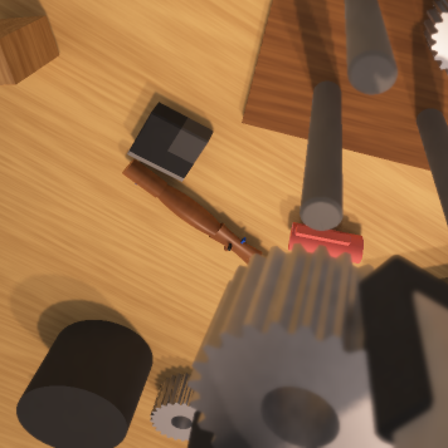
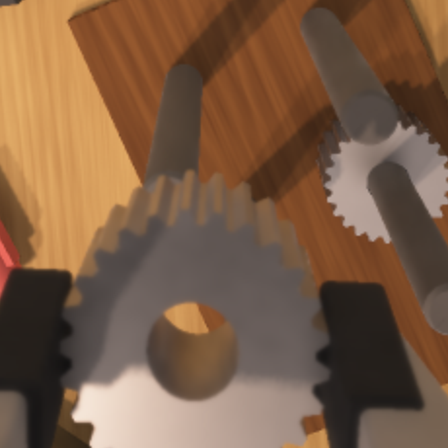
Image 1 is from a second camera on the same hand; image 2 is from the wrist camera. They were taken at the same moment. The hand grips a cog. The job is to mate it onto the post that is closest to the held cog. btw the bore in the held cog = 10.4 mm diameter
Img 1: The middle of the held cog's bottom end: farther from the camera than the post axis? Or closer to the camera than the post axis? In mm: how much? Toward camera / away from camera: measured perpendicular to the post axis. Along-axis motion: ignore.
Closer, 7 mm
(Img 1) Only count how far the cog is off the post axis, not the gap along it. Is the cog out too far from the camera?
No
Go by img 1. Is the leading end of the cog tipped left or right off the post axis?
Right
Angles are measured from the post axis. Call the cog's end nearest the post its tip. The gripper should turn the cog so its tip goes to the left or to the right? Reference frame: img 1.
So the tip goes to the left.
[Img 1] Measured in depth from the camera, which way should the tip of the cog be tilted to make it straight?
Toward the camera
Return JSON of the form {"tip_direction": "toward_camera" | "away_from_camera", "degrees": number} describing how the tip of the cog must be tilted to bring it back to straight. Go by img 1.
{"tip_direction": "toward_camera", "degrees": 5}
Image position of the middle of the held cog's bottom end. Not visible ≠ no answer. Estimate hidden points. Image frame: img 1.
[316, 325]
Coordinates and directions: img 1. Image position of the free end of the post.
[321, 216]
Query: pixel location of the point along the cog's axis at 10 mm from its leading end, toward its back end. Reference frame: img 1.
[302, 403]
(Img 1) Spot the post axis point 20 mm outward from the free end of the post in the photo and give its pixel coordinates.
[316, 312]
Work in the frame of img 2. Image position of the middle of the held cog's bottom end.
[197, 291]
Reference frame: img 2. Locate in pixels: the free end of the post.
[168, 200]
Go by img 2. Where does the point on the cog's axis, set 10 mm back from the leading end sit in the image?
[193, 343]
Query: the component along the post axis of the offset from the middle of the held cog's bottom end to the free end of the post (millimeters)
26 mm
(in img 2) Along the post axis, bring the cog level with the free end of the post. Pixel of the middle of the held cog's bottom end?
[201, 177]
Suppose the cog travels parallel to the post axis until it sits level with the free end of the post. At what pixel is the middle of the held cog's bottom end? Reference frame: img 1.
[322, 191]
